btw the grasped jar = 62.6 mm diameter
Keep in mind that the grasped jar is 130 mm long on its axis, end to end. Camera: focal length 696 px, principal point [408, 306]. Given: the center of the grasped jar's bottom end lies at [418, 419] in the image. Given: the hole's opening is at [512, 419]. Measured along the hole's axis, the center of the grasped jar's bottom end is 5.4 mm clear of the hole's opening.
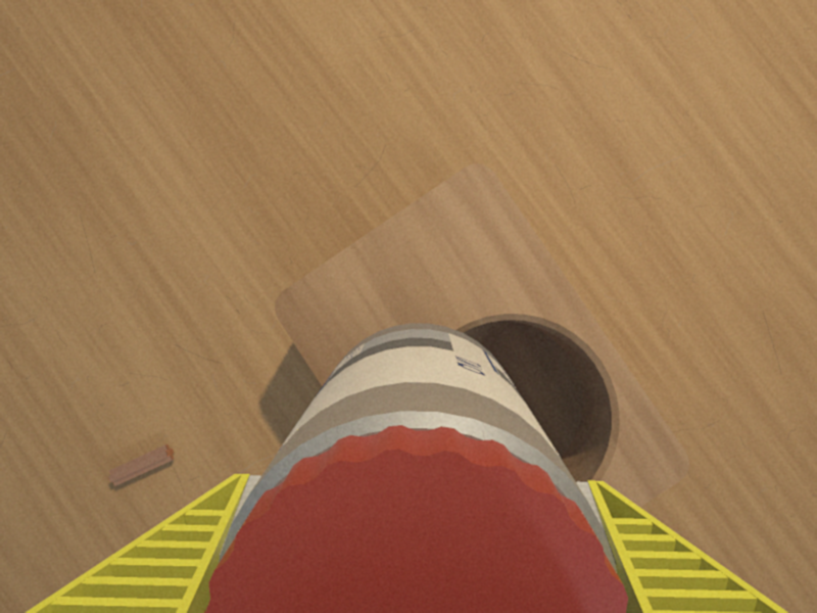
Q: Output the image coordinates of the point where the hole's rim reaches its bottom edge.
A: [512, 518]

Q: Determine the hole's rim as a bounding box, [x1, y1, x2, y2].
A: [413, 320, 613, 518]

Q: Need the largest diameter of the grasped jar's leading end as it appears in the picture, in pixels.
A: 183 px

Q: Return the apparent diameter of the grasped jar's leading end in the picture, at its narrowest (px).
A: 178 px

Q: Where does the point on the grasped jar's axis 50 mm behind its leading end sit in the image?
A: [418, 470]

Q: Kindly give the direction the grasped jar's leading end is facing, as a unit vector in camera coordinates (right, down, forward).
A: [0.02, -0.09, 1.00]

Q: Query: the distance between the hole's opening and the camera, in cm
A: 23.1 cm

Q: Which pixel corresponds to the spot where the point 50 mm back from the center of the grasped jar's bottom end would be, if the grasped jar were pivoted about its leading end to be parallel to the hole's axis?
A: [409, 446]

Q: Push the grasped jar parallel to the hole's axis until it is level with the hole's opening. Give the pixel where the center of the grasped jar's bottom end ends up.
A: [419, 417]

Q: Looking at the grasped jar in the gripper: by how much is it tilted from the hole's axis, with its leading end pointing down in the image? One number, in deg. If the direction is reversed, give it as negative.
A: -7

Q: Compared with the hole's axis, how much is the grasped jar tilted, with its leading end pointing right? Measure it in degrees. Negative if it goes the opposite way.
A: -3

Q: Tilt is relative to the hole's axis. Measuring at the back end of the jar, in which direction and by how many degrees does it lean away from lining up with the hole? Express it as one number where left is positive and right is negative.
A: -3°
